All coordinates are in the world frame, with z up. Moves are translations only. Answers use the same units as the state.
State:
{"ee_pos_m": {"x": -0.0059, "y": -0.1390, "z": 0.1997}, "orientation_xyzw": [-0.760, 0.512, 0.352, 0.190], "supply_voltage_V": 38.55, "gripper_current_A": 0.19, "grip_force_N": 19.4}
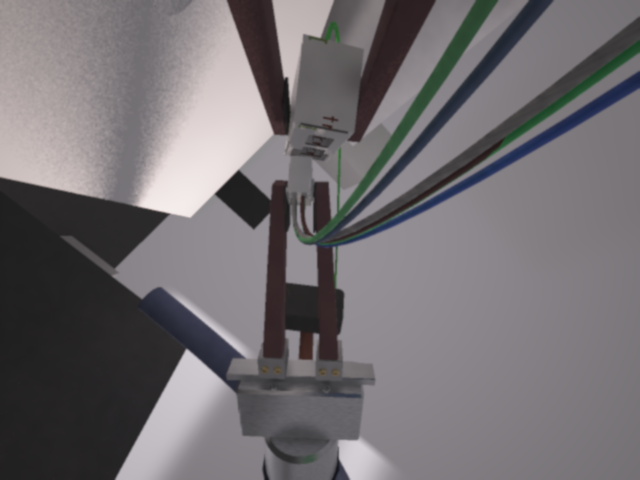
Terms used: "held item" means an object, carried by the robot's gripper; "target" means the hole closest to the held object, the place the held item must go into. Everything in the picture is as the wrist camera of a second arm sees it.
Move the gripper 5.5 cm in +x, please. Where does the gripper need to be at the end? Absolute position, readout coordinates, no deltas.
{"x": 0.0491, "y": -0.1390, "z": 0.1997}
